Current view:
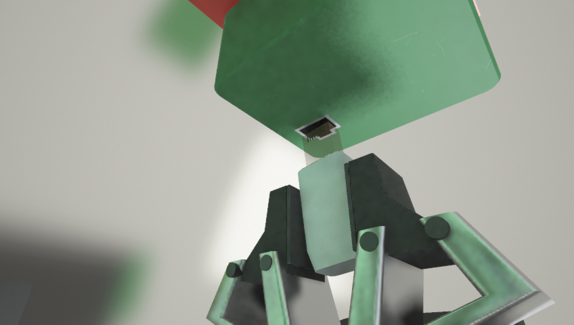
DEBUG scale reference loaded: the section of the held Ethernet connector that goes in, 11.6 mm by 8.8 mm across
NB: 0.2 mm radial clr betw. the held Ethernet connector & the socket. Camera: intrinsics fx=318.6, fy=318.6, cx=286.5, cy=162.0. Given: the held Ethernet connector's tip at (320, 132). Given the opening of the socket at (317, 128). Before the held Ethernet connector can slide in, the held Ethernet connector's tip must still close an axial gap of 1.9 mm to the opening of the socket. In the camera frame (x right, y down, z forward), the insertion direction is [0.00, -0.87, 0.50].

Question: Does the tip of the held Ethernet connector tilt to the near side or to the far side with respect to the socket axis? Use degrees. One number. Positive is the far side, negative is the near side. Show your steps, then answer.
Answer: If it were straight, the held Ethernet connector would be seen about 55° from end-on
It's seen about 51° from end-on
Its rear end leans 55 - 51 = 4° to the near side, so its tip points to the far side
Answer: +4

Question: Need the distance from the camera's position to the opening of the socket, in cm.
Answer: 11.7 cm

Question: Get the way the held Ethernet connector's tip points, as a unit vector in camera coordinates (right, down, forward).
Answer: [-0.08, -0.82, 0.57]

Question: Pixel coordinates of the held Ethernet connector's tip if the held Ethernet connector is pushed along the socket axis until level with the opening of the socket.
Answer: (319, 128)
